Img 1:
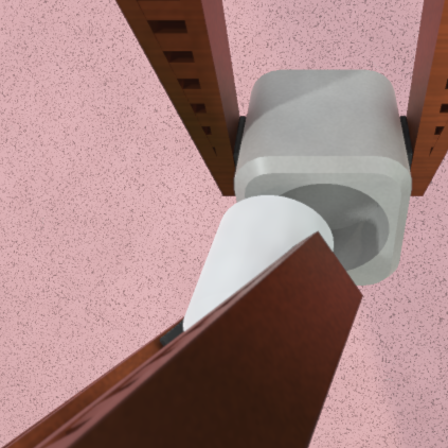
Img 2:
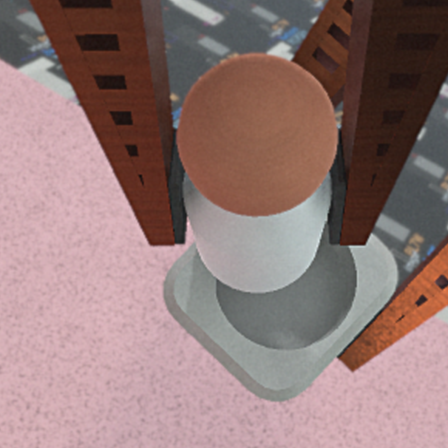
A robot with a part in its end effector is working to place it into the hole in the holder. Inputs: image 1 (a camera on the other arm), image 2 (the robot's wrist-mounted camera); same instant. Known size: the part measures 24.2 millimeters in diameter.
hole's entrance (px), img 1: x=324, y=232
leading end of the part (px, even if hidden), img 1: x=276, y=238
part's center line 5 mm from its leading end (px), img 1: x=272, y=255
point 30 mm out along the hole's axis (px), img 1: x=324, y=356
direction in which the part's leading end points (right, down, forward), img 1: [0.10, -0.65, 0.75]
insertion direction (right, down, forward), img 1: [0.00, -0.70, 0.71]
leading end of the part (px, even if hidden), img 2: x=257, y=232
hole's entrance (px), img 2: x=285, y=278
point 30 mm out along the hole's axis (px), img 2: x=298, y=256
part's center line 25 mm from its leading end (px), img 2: x=257, y=188
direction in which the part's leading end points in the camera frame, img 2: [0.01, 0.23, 0.97]
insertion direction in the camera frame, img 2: [-0.02, 0.12, 0.99]
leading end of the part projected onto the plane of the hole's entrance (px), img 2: x=256, y=236
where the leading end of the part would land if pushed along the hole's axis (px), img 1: x=277, y=225

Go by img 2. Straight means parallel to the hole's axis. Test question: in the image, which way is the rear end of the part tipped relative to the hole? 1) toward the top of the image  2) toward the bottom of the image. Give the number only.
1

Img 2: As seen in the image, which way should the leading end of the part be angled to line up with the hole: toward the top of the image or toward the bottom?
top

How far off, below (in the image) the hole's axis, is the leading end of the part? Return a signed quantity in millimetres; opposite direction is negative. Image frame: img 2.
-8

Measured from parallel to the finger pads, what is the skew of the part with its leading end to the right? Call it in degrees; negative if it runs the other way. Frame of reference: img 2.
0

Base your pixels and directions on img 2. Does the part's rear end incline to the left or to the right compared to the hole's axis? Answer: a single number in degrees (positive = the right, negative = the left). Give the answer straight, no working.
-2

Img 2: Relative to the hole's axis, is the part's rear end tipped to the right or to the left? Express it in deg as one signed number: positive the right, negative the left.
-2

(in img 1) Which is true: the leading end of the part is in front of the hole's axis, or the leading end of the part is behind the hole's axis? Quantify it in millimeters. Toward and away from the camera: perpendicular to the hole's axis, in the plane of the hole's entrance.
2 mm in front

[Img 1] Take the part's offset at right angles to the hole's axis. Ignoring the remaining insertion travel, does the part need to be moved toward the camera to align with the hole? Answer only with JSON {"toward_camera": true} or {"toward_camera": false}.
{"toward_camera": false}

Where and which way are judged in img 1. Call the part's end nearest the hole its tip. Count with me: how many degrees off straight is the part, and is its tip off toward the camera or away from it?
3 degrees, away from the camera.

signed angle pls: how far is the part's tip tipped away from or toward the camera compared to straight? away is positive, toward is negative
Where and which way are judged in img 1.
+3°
